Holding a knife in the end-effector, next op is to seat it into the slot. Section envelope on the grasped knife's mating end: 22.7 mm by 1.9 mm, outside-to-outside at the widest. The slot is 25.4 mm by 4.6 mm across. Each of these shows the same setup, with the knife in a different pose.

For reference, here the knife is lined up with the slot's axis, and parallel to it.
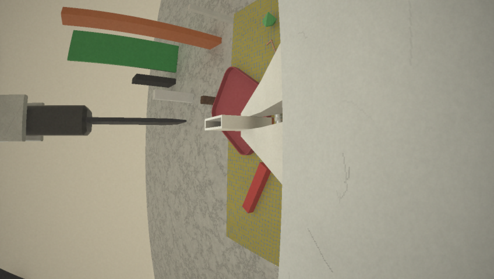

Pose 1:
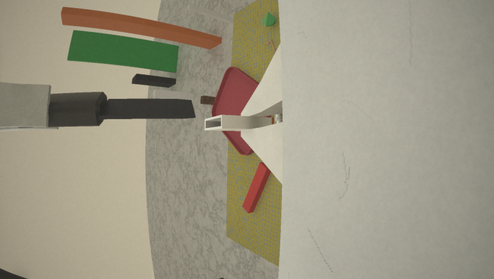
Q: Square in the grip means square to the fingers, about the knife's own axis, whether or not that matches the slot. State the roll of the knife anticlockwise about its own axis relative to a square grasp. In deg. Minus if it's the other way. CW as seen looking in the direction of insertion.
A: -31
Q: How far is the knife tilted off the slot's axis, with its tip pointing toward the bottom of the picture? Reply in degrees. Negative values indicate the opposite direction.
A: -1
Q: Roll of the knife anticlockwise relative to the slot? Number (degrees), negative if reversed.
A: -32

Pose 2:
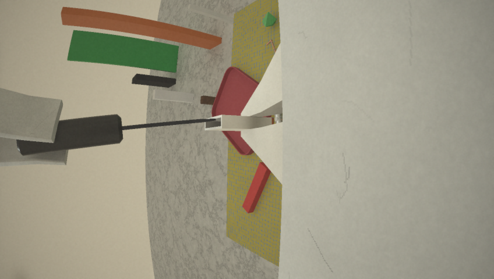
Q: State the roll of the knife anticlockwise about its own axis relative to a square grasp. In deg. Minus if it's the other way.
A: -30
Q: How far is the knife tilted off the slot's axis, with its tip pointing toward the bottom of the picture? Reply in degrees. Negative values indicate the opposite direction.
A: -6
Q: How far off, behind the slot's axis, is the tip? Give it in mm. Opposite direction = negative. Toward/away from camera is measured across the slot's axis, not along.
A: 5.5
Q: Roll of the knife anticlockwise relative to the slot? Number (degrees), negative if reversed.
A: -2

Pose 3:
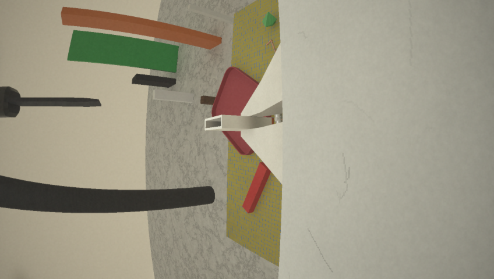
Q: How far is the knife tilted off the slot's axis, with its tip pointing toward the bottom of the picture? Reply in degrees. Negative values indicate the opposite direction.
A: 1
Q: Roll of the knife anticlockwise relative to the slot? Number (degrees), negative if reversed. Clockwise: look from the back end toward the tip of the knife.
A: -2

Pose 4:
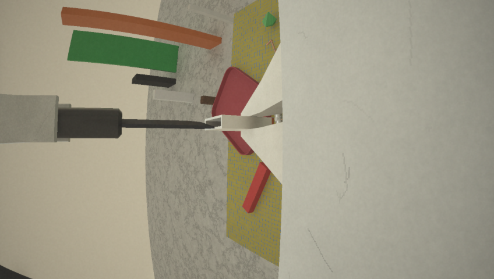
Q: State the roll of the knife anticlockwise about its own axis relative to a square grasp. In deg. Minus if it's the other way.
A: -11
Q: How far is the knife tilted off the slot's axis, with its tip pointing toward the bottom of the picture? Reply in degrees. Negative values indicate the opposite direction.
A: 0
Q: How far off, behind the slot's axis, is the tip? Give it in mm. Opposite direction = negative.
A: 7.0
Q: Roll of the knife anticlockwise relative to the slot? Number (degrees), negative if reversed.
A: -11

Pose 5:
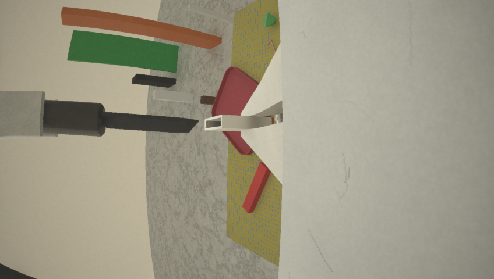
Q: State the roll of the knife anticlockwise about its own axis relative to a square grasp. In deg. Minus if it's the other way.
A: 13
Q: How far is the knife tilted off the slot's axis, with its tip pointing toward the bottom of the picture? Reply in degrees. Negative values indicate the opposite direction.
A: 3
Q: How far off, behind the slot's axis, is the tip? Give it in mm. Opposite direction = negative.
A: 2.9
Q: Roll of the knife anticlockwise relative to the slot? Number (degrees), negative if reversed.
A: 13

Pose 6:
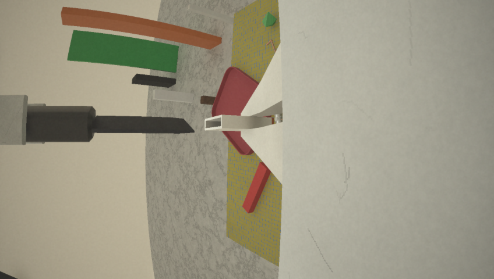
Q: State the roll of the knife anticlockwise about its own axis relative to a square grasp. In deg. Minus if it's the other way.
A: -21
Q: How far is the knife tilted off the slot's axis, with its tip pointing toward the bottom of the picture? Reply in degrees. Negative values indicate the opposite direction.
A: 0
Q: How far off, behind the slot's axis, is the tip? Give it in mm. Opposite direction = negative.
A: -2.5
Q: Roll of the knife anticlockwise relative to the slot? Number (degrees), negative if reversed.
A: -21

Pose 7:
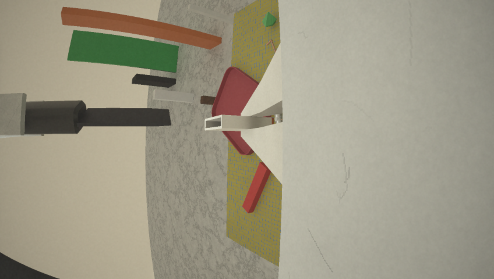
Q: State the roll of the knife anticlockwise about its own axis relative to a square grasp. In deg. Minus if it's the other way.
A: -27
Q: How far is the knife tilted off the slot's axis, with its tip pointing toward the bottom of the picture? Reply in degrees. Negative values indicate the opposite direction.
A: -1
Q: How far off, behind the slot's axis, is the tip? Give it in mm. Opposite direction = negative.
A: 4.1
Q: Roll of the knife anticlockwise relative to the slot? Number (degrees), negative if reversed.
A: -27
